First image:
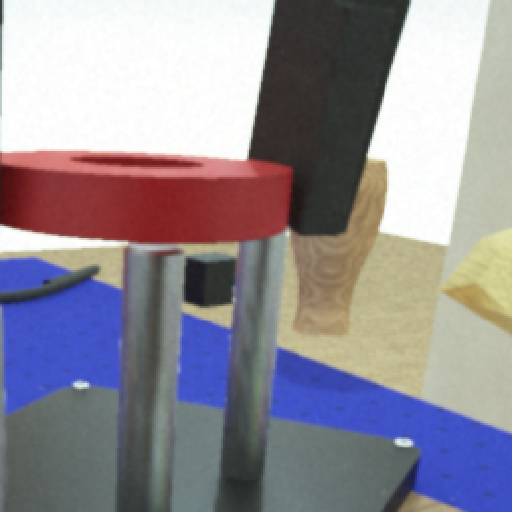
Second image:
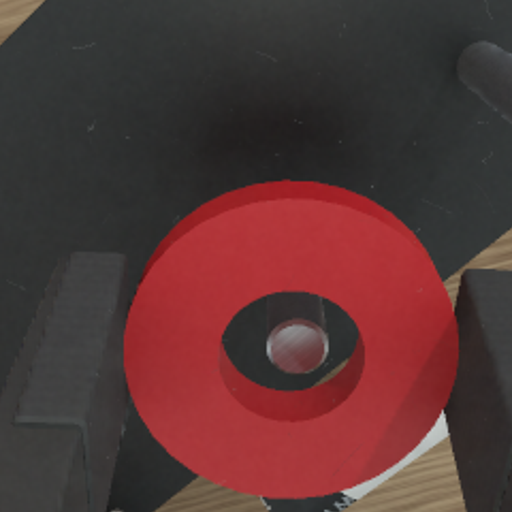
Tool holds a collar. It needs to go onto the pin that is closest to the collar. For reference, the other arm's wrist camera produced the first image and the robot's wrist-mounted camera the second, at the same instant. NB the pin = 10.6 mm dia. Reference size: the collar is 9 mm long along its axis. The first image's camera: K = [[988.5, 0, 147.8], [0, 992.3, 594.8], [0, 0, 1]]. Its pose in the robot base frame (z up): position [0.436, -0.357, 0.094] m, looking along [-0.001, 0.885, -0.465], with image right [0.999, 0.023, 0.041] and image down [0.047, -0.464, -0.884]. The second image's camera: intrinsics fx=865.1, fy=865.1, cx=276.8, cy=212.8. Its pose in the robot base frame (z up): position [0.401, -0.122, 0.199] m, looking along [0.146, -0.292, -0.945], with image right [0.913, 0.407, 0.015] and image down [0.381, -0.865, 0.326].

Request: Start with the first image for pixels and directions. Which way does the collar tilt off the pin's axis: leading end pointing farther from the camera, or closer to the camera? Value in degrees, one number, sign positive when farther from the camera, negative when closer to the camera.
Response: 0
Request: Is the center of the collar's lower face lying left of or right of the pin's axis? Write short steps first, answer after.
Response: Leading end at (135, 220), pin at (154, 245)
Gap along the axis ≈ 3.3 mm
Pushed straight on, it lands at (134, 241)
Its miss has a component of 19.6 px left
Scale that way ≈ 5.88 px/mm
Offset = 19.6 / 5.88 = 3.3 mm
So: Left
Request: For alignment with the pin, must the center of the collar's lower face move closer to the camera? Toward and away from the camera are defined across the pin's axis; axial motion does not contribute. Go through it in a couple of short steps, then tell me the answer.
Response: The first image: leading end at (135, 220), pin at (154, 245)
The second image: leading end at (289, 330), pin at (297, 349)
Let g be the gap along the axis, d the offset away from the first image's camera, and s the offset to the right in the first image
s ≈ -3.3 mm
In the first image it looks 3.8 mm out along the axis: 0.99 g + 0.14 d = 3.8
In the second image it looks -3.1 mm out along the axis: 0.47 g - 0.78 d + 0.41 s = -3.1
Solving: g = 3.2 mm, d = 4.2 mm
So: Yes
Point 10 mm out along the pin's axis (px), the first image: (156, 181)
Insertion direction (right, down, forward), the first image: [-0.04, 0.88, 0.47]
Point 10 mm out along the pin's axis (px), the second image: (300, 379)
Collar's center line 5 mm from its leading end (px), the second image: (290, 345)
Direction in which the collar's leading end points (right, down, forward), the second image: [-0.02, -0.33, 0.95]
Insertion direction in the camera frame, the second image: [-0.02, -0.33, 0.95]
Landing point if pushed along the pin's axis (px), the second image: (289, 321)
